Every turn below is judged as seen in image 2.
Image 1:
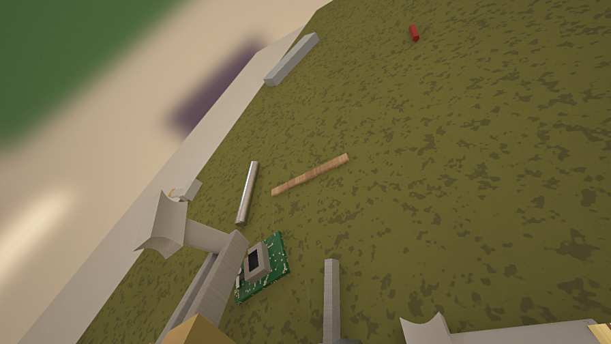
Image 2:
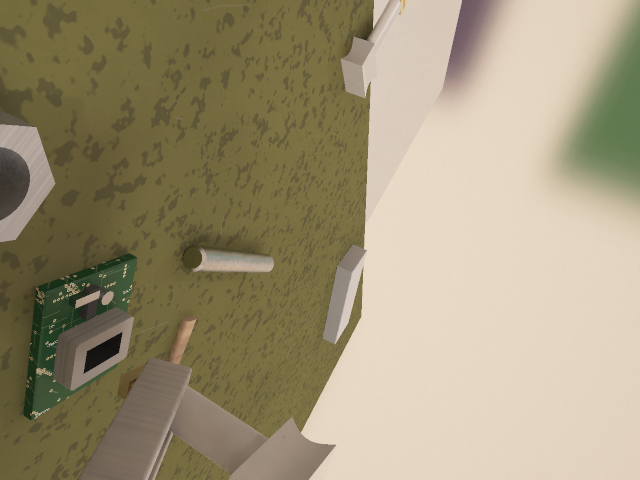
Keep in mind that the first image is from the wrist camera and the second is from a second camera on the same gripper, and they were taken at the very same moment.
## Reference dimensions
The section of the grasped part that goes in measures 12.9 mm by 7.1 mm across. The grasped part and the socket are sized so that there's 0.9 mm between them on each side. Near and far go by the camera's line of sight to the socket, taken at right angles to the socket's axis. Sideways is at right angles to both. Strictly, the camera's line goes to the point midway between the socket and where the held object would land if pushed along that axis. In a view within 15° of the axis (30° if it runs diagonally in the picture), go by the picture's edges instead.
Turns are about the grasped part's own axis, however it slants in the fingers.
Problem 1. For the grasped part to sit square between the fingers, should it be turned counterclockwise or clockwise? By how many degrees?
0 degrees

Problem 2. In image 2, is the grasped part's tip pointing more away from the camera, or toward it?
Away
